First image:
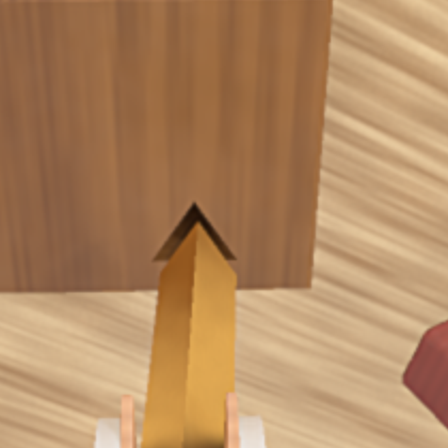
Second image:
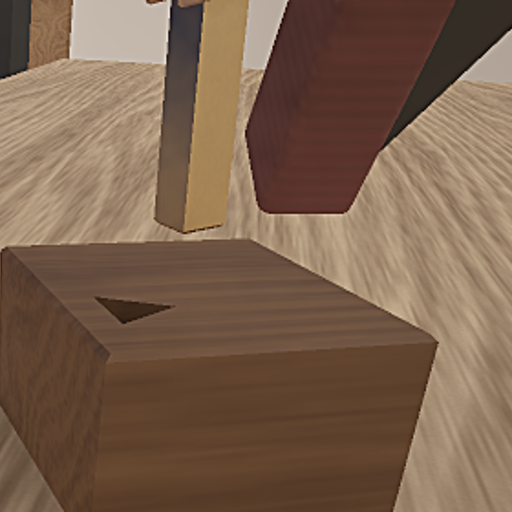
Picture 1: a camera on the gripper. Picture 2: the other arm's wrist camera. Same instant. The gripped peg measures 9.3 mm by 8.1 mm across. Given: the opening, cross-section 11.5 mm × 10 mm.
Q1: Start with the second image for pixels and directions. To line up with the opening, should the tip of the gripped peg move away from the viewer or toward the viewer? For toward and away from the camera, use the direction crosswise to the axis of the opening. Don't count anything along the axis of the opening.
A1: Toward

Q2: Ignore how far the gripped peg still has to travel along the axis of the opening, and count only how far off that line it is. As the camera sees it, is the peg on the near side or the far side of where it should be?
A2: the far side

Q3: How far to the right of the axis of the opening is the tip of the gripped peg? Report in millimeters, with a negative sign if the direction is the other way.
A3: +6

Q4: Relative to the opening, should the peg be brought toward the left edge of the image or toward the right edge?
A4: It should be brought toward the left edge.

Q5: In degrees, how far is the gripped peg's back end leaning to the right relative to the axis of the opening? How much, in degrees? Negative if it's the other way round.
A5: -2

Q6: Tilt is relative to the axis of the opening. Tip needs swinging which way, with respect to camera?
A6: Away from the camera.

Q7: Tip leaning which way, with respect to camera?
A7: Toward the camera.
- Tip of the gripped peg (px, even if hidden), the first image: [198, 254]
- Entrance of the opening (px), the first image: [194, 241]
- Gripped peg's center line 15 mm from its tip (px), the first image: [192, 344]
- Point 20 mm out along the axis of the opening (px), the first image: [198, 349]
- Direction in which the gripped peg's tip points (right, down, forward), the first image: [0.05, -0.55, 0.83]
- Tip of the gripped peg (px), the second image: [187, 228]
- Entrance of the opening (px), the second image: [130, 308]
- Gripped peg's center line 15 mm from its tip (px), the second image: [198, 106]
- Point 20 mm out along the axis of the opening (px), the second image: [146, 155]
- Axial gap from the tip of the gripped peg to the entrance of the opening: 11 mm
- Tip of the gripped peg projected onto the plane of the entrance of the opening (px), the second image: [176, 307]
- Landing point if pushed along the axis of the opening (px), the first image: [196, 201]
